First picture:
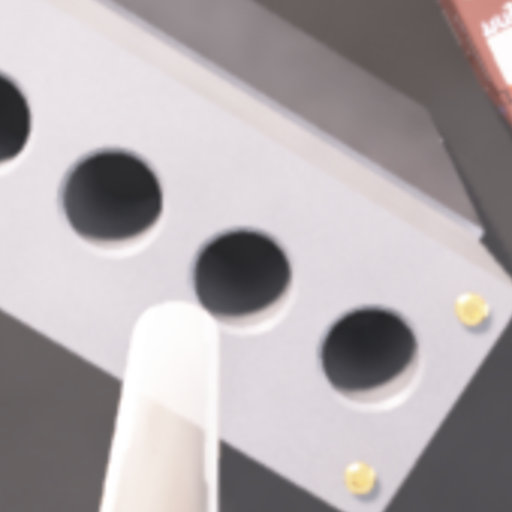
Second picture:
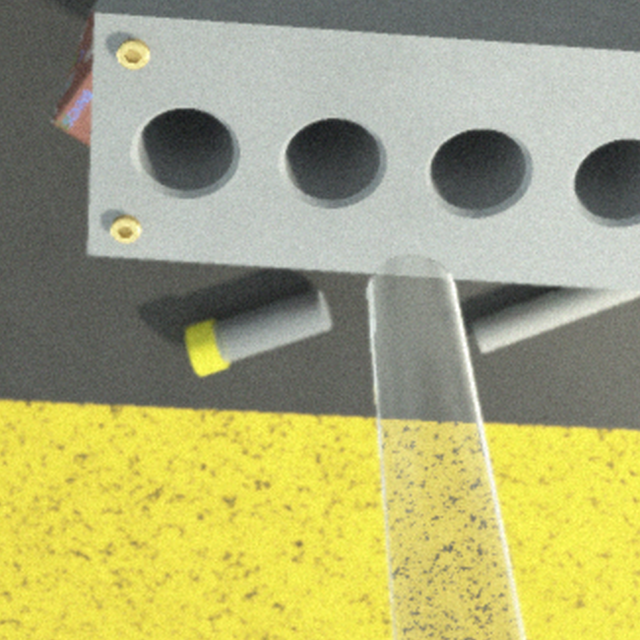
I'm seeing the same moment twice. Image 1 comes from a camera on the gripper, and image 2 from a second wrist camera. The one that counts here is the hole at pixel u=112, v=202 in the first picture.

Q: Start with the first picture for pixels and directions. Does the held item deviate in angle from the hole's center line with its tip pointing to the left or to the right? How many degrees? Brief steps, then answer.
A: Tip at (177, 340)
30 mm back along its center line: (166, 446)
If it were straight, that would be at (164, 416)
The difference has a component of 1.8 px to the right
At about 10.24 px/mm, that's 1.8 / 10.24 = 0.2 mm
Its back end leans asin(0.2 / 30) = 0° that way
=> 0 deg

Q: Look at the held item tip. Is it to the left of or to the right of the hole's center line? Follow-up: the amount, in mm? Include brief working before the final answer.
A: Tip at (177, 340), hole at (112, 202)
Gap along the axis ≈ 32.5 mm
Pushed straight in, it lands at (186, 281)
Its miss has a component of 73.4 px to the right
Scale that way ≈ 7.26 px/mm
Offset = 73.4 / 7.26 = 10.1 mm
=> right, 10.1 mm

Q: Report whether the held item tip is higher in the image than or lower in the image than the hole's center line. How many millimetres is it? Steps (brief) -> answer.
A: Tip at (177, 340), hole at (112, 202)
Gap along the axis ≈ 32.5 mm
Pushed straight in, it lands at (186, 281)
Its miss has a component of 79.6 px toward the bottom of the picture
Scale that way ≈ 7.13 px/mm
Offset = 79.6 / 7.13 = 11.2 mm
=> lower, 11.2 mm

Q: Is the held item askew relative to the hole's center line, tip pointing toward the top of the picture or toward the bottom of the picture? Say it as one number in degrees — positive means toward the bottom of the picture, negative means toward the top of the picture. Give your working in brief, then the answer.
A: Tip at (177, 340)
30 mm back along its center line: (166, 446)
If it were straight, that would be at (164, 416)
The difference has a component of 30.1 px toward the bottom of the picture
At about 9.86 px/mm, that's 30.1 / 9.86 = 3.1 mm
Its back end leans asin(3.1 / 30) = 6° that way, so its tip points toward the top of the picture
=> -6
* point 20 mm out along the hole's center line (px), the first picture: (99, 227)
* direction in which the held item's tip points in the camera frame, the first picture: [-0.01, -0.26, 0.96]
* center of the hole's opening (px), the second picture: (478, 173)
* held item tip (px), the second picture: (410, 287)
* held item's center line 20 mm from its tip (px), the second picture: (426, 400)
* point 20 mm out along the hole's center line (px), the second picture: (506, 259)
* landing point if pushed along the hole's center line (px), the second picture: (381, 141)
